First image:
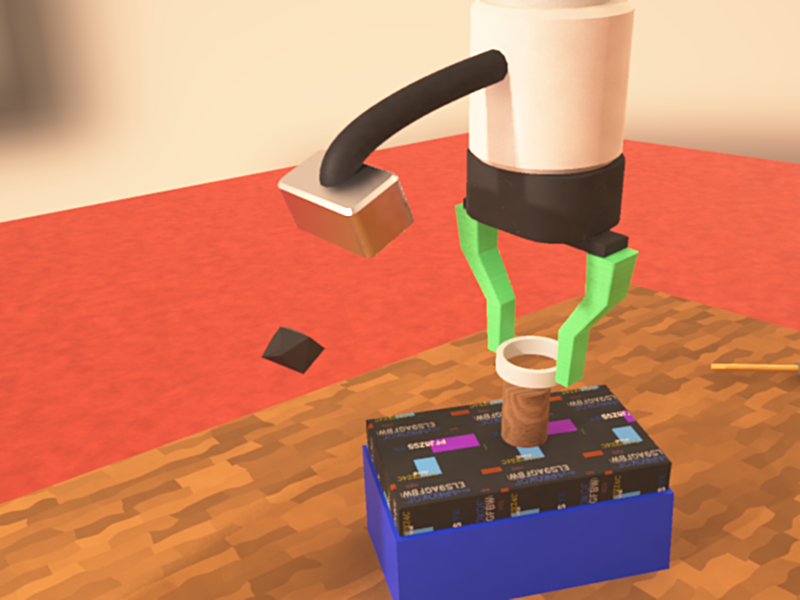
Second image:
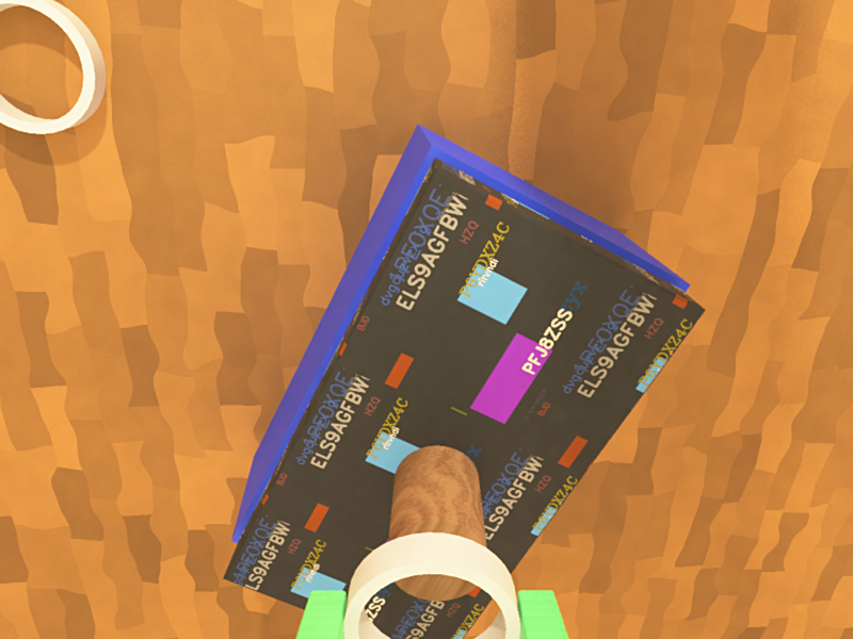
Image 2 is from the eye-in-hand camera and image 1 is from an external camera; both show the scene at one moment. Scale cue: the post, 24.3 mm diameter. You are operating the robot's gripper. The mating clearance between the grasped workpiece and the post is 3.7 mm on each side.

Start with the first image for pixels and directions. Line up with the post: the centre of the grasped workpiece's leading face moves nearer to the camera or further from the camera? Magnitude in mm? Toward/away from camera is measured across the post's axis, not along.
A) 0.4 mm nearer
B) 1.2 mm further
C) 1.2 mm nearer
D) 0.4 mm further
C
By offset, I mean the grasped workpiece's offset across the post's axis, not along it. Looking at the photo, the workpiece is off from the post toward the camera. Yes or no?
No
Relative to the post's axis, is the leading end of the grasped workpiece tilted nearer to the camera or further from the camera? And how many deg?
0°
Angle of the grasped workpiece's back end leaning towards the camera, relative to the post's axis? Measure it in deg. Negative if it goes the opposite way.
0
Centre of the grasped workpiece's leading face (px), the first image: (533, 369)
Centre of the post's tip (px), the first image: (526, 383)
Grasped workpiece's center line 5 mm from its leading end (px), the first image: (533, 360)
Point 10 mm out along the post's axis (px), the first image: (527, 366)
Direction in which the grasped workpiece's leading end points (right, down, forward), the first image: [0.02, 0.90, 0.44]
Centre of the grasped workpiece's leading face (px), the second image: (432, 598)
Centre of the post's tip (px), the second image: (437, 562)
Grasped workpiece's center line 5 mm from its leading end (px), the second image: (432, 616)
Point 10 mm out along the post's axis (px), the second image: (438, 595)
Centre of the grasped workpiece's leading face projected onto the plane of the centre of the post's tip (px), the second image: (431, 571)
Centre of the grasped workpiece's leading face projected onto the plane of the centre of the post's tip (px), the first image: (532, 382)
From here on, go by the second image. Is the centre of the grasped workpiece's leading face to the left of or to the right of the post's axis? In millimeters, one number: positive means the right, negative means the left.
-1.4
